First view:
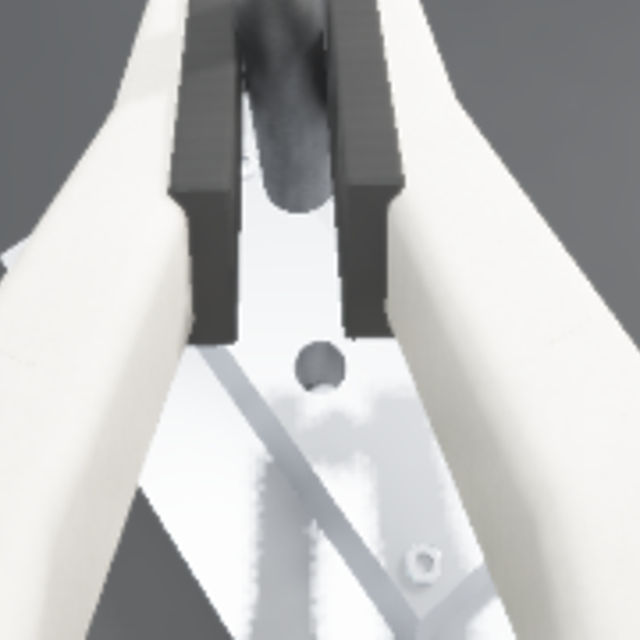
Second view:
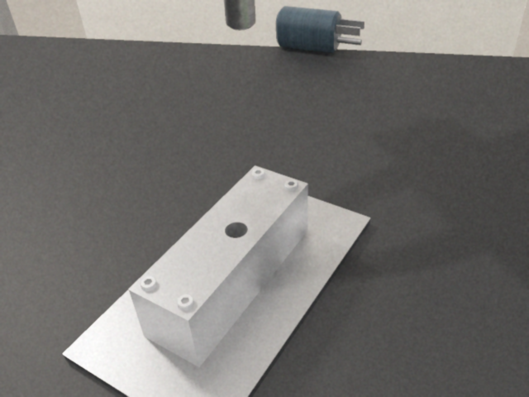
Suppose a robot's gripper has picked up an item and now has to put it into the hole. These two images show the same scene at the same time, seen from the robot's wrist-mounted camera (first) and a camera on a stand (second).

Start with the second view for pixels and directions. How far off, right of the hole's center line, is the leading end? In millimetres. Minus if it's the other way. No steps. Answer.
+9.3
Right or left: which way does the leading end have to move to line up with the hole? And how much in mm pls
Left, 9.3 mm
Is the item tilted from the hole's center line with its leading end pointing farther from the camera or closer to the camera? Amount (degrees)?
Farther, 4 degrees
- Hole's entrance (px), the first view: (320, 367)
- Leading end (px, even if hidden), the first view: (300, 183)
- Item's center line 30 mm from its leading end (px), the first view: (282, 55)
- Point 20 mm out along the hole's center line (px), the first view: (321, 324)
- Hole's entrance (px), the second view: (236, 229)
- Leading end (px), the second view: (241, 24)
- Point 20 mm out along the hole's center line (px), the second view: (231, 193)
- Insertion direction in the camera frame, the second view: [0.05, 0.77, 0.64]
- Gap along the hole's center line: 88.2 mm
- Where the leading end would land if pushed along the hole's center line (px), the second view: (258, 229)
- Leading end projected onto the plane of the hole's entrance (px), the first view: (302, 417)
